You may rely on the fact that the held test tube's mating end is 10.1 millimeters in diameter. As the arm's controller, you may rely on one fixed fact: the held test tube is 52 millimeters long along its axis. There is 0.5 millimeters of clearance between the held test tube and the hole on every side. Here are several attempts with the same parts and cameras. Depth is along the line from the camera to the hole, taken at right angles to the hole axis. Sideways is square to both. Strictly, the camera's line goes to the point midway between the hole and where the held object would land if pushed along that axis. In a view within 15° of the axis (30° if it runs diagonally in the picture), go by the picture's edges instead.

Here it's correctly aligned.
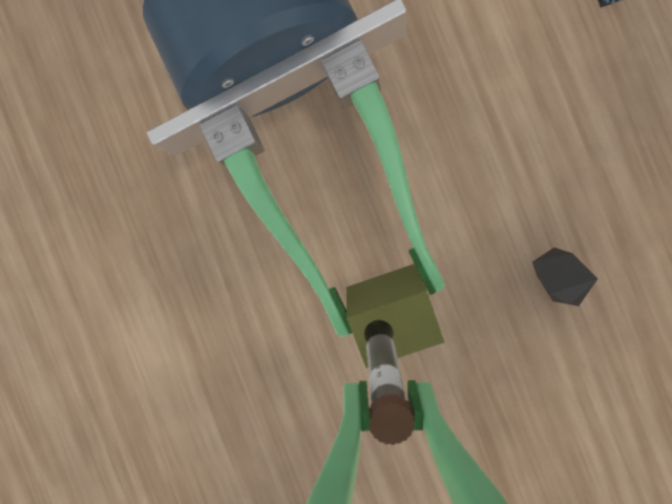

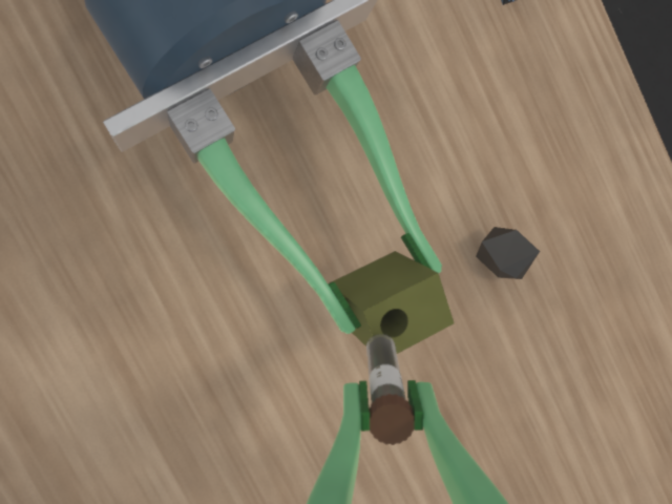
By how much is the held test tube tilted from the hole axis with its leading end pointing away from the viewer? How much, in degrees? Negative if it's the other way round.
+14
